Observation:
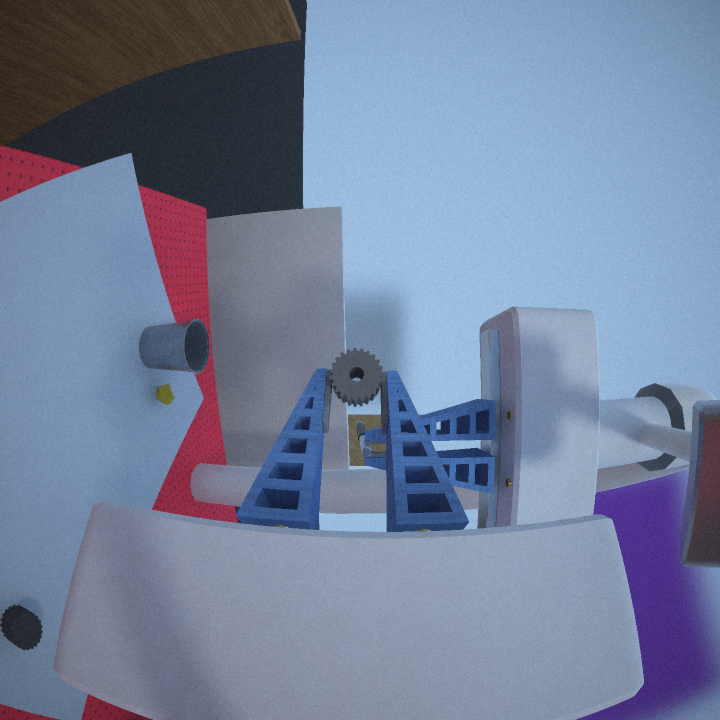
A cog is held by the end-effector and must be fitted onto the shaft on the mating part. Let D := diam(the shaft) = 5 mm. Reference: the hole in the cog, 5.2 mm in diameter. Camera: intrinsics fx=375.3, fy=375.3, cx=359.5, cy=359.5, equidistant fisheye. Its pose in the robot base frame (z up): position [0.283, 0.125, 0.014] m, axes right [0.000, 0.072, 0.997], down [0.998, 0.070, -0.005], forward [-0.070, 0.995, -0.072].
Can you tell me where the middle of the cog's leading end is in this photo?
(356, 383)
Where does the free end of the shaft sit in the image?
(366, 452)
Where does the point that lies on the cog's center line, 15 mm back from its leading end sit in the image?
(356, 377)
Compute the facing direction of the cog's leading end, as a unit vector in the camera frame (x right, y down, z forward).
[-0.01, 0.22, 0.98]
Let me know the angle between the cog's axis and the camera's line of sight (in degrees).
8.9
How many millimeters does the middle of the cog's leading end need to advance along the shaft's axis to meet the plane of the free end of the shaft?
Unclear from nearly end-on: probably 10 to 30 mm. A side view would settle it.
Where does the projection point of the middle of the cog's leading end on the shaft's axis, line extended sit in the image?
(369, 463)
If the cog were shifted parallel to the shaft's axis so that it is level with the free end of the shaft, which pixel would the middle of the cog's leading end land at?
(355, 384)
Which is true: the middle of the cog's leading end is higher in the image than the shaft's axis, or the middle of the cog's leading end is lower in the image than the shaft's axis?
higher
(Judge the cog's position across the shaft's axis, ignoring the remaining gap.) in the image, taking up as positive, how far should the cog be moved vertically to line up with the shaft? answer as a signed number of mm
-34 mm
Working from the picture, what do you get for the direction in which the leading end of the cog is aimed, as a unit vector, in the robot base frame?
[0.15, 0.99, -0.09]
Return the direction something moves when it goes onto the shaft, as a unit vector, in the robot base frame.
[0.00, 1.00, -0.10]
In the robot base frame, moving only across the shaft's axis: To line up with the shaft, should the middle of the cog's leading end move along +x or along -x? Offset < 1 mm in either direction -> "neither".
+x
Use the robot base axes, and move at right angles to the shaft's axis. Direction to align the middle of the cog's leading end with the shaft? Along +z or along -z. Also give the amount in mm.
5 mm +z
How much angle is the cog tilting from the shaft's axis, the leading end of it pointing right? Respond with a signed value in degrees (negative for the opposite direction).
0.7
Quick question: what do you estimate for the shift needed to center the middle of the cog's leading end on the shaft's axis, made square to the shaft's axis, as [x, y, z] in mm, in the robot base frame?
[33.5, 0.5, 5.4]
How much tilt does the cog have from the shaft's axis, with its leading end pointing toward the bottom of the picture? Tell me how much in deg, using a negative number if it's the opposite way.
8.5
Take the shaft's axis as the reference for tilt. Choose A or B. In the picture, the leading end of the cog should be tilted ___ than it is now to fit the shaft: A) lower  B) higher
B
